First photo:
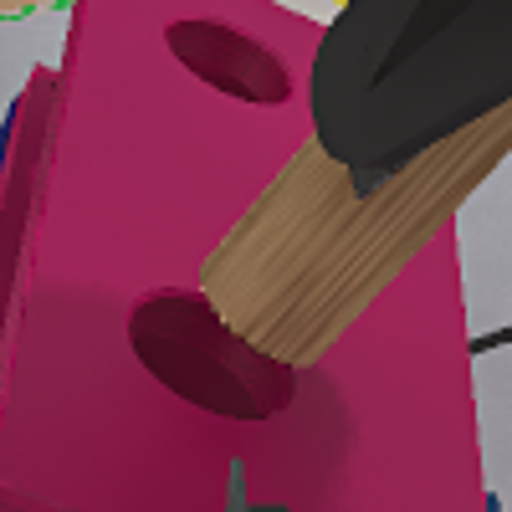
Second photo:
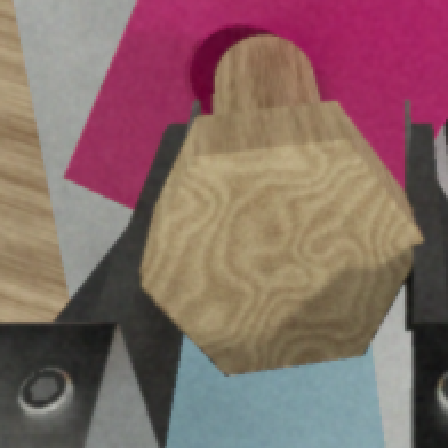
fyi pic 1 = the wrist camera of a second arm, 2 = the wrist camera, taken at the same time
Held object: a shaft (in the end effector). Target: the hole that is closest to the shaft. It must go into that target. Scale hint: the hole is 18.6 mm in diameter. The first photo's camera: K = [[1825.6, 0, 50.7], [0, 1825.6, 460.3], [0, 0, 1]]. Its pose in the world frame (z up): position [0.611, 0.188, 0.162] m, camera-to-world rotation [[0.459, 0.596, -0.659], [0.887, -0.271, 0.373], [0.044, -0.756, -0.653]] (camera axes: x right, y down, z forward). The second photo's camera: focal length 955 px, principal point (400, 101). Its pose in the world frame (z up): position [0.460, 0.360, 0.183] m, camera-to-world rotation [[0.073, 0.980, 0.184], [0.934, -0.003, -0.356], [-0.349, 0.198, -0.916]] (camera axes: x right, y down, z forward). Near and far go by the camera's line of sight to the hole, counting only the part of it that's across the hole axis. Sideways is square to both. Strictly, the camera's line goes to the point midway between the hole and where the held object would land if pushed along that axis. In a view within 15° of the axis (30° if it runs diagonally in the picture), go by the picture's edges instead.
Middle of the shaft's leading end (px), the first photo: (255, 316)
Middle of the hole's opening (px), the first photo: (211, 351)
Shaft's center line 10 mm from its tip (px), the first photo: (314, 250)
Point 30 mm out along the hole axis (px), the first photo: (348, 129)
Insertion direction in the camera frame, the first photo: [-0.38, 0.67, 0.63]
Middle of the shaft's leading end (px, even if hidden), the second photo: (264, 81)
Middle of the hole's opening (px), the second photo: (243, 80)
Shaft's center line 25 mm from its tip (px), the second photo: (271, 144)
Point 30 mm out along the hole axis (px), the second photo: (201, 157)
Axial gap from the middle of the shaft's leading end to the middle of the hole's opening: 4.0 mm
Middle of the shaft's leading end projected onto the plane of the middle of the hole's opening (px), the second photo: (268, 72)
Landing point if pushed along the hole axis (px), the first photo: (238, 343)
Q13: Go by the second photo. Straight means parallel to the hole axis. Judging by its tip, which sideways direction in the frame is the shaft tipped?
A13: Left
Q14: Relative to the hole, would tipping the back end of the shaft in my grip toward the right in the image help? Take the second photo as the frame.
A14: No
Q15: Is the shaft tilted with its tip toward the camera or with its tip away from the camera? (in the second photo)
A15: It's tilted 6.0° with its tip away from the camera.
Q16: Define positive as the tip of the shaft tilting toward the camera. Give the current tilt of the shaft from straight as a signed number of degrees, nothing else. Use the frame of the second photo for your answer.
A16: -6.0
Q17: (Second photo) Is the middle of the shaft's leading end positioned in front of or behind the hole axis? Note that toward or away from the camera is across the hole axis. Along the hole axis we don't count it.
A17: In front
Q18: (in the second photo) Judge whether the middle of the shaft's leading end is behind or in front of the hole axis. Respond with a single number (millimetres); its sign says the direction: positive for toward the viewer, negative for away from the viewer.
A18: 3.5
